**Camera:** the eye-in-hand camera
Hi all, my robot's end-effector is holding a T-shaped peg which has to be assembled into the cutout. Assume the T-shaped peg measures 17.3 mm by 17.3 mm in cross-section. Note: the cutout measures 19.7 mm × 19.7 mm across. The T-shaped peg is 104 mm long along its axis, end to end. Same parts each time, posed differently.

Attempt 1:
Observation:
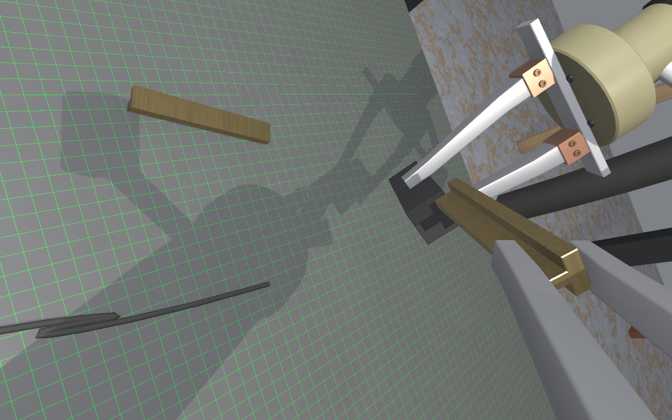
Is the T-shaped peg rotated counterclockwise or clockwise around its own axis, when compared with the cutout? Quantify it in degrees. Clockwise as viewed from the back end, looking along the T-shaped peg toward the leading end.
6° clockwise
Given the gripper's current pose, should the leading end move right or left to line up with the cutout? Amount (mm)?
5.5 mm left
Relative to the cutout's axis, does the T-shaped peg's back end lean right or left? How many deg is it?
4° right
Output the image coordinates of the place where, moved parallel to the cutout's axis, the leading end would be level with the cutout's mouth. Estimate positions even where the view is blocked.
x=446, y=194
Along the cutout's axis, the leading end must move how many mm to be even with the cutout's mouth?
3.6 mm

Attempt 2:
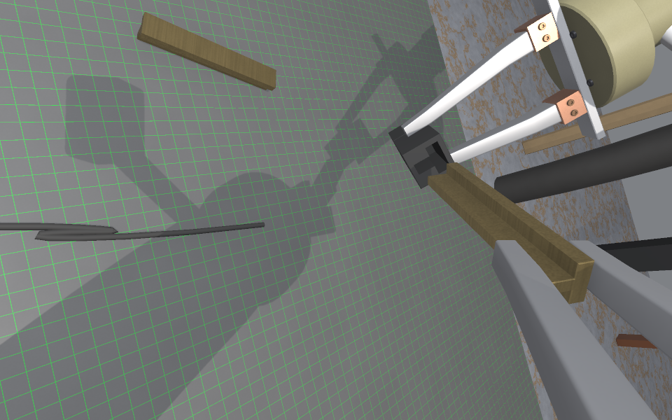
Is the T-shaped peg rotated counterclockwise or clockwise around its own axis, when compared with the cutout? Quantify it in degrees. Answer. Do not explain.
26° clockwise
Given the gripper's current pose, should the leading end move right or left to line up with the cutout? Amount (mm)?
2.2 mm left
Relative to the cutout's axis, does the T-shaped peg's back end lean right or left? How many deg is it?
10° right
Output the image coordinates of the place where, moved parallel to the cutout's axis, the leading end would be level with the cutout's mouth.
x=433, y=167
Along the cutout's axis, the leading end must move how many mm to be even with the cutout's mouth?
22.6 mm

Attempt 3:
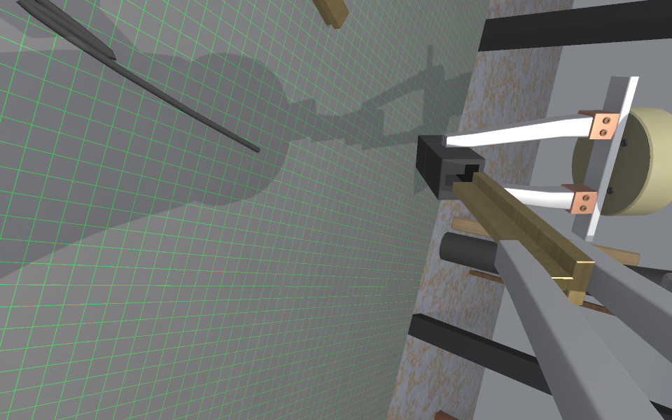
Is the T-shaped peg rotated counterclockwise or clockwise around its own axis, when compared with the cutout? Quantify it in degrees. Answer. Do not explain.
0°
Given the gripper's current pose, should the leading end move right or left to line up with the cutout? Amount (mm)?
0.0 mm
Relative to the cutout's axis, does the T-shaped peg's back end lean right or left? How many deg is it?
0°
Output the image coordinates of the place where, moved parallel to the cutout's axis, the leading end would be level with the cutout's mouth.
x=461, y=180
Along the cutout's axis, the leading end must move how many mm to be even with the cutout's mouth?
11.6 mm
